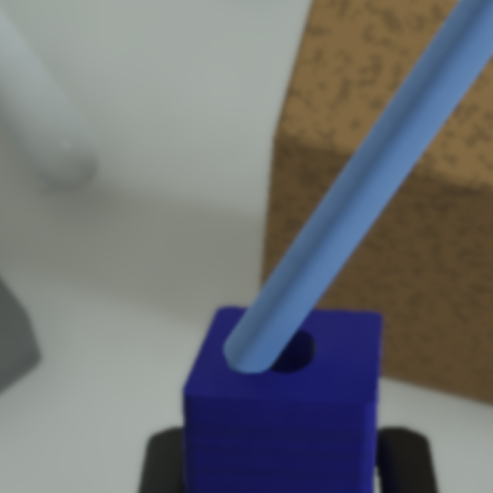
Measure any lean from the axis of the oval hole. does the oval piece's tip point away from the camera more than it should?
yes
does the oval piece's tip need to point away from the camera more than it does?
no
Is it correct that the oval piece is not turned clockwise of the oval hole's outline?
No
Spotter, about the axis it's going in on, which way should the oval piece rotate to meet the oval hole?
Counterclockwise
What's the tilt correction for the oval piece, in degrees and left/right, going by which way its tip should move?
33° right
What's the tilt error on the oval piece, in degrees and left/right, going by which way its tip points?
33° left
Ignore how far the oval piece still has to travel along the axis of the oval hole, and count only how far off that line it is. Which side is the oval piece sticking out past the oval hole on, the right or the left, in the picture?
left
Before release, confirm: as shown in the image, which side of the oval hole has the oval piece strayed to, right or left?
Left
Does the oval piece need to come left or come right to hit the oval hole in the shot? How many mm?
Right, 3 mm
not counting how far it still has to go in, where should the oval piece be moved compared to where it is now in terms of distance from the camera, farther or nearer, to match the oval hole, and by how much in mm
farther, 5 mm
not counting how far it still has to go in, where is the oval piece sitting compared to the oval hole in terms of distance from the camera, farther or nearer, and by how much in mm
nearer, 5 mm
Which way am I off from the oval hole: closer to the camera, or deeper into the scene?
Closer to the camera.
